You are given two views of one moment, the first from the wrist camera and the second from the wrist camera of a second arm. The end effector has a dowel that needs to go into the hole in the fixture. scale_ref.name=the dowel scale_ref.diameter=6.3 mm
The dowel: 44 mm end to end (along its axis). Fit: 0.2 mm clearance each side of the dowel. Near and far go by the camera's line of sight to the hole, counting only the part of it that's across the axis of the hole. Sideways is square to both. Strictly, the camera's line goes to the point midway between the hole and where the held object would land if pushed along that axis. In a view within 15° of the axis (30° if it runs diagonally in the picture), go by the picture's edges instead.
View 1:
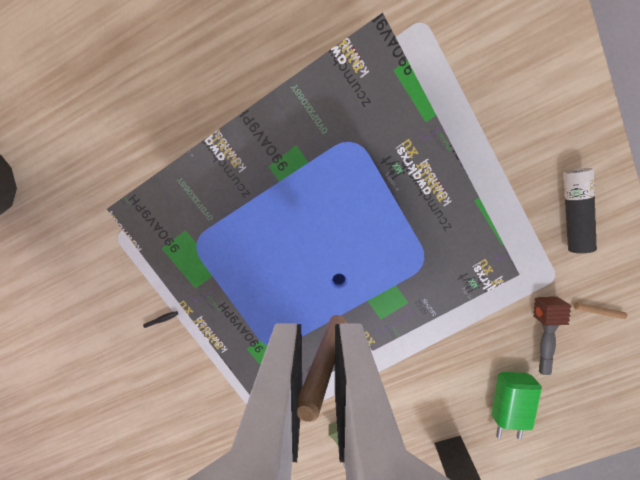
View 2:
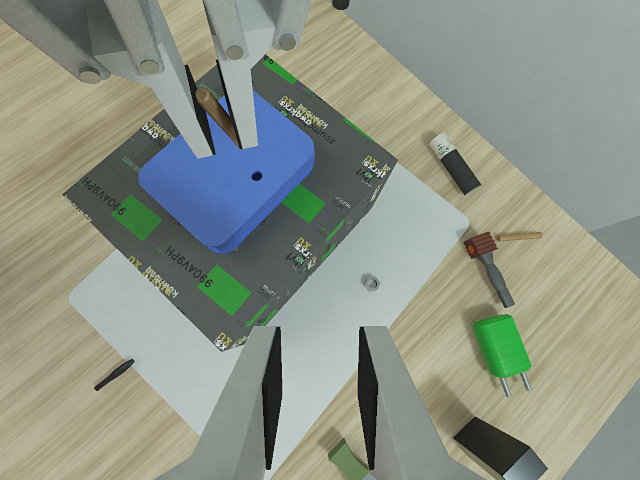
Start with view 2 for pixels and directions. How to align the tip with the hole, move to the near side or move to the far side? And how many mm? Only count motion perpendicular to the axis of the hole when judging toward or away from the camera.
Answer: 1.1 mm to the far side

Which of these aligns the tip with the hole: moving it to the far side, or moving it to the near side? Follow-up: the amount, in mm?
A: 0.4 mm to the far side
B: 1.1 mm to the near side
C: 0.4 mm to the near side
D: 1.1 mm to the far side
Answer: D

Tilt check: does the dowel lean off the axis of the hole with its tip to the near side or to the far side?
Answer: Far side

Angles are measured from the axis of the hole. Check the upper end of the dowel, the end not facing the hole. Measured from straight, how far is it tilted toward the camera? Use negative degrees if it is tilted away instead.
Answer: 1.9°

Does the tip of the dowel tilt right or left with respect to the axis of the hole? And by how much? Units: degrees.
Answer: 11.2 degrees right

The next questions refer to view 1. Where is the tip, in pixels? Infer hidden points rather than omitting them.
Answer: (338, 321)

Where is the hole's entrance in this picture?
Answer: (339, 280)

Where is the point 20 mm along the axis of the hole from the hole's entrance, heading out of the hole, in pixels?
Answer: (339, 297)

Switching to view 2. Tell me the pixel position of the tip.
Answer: (243, 144)

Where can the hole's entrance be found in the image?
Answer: (256, 175)

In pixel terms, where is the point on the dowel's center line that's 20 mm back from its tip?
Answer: (227, 124)

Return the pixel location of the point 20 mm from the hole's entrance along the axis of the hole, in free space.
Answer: (251, 159)

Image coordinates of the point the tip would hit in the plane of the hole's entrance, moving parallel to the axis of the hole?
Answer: (255, 177)

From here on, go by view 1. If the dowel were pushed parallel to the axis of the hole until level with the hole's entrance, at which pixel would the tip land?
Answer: (337, 282)

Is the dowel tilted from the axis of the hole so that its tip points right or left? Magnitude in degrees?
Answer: 11.1 degrees right

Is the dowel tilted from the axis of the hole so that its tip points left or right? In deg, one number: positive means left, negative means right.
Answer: -11.1
